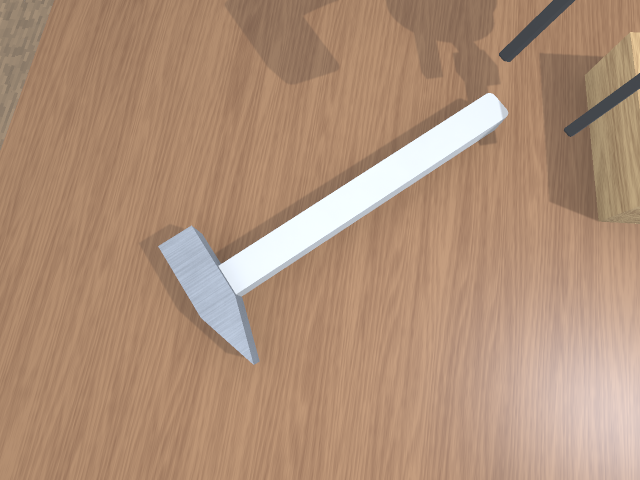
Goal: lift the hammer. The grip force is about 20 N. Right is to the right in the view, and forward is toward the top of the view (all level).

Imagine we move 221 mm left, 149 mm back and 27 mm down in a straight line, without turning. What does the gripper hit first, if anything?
The hammer
